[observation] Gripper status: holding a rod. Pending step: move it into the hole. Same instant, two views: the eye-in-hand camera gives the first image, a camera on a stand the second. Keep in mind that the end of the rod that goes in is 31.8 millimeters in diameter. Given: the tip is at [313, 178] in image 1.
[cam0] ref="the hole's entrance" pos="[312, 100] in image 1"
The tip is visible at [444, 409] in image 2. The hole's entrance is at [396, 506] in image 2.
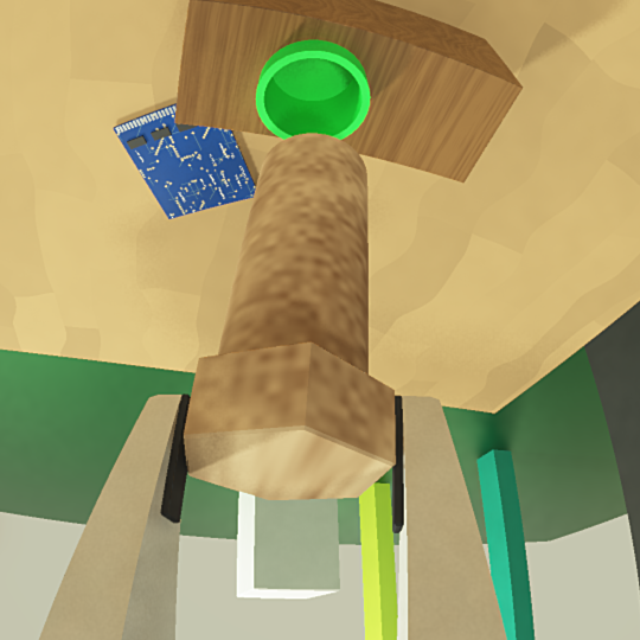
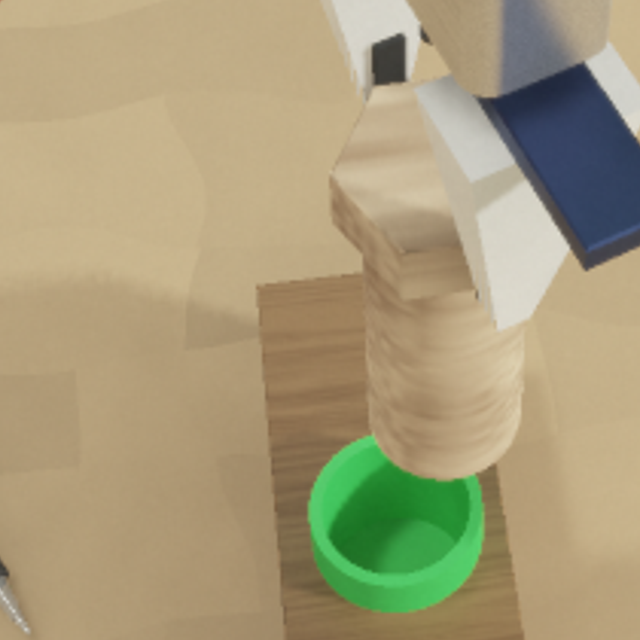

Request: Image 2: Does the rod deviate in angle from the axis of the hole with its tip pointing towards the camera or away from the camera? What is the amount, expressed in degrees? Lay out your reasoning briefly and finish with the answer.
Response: If it were straight, the rod would be seen about 33° from end-on
It's seen about 29° from end-on
Its tail end leans 33 - 29 = 4° towards the camera, so its tip points away from the camera
=> Away, 4°
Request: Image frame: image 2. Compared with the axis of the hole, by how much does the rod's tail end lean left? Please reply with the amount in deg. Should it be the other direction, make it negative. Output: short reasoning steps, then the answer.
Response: Tip at [444, 409]
50 mm back along its center line: [445, 278]
If it were straight, that would be at [441, 263]
The difference has a component of 3.5 px right
At about 5.16 px/mm, that's 3.5 / 5.16 = 0.7 mm
Its tail end leans asin(0.7 / 50) = 1° that way, so its tip points left
=> -1
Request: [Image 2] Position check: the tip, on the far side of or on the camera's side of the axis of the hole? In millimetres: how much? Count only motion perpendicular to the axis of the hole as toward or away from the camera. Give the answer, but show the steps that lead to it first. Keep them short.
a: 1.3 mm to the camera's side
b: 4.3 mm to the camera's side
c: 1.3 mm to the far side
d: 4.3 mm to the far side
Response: Image 2: tip at [444, 409], hole at [396, 506]
Image 1: tip at [313, 178], hole at [312, 100]
Let g be the gap along the axis, d the offset away from image 2's camera, and s the offset to the right in image 2
s ≈ 11.0 mm
In image 2 it looks 18.6 mm out along the axis: 0.52 g + 0.86 d - 0.02 s = 18.6
In image 1 it looks 0.5 mm across the axis (right is positive): 0.95 d - 0.33 s = 0.5
Solving: g = 29.0 mm, d = 4.3 mm
=> d
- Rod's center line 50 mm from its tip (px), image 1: [298, 305]
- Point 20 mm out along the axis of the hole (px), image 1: [312, 129]
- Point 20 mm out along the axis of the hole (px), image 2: [393, 455]
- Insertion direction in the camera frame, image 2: [-0.02, 0.75, 0.67]
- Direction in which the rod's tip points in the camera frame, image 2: [-0.03, 0.70, 0.71]
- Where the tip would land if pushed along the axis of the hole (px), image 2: [446, 486]
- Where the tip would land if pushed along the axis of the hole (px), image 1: [313, 129]
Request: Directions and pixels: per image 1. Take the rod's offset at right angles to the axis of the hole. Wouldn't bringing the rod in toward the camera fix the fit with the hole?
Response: Yes
